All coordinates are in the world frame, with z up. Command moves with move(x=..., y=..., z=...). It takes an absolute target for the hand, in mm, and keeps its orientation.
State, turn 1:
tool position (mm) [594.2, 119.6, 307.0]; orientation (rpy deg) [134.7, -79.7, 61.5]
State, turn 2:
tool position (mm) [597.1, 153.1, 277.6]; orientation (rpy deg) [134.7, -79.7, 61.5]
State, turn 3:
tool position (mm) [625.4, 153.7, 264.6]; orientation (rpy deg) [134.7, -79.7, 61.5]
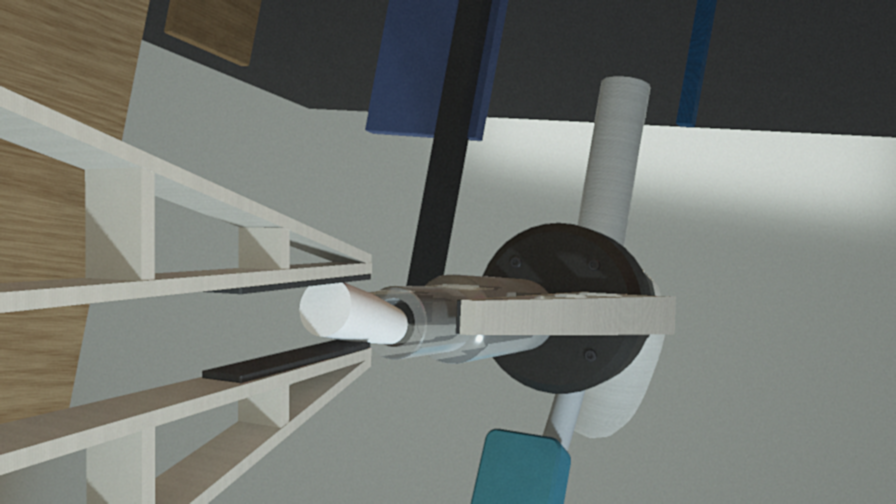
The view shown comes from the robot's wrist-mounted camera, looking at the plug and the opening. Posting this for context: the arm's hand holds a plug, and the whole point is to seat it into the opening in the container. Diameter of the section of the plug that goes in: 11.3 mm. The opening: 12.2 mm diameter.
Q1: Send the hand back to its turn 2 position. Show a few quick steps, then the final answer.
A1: Now at [625.4, 153.7, 264.6]
Move by [-28.3, -0.6, 13.0]
x: 625.4 - 28.3 = 597.1
y: 153.7 - 0.6 = 153.1
z: 264.6 + 13.0 = 277.6
Final answer: move(x=597.1, y=153.1, z=277.6)
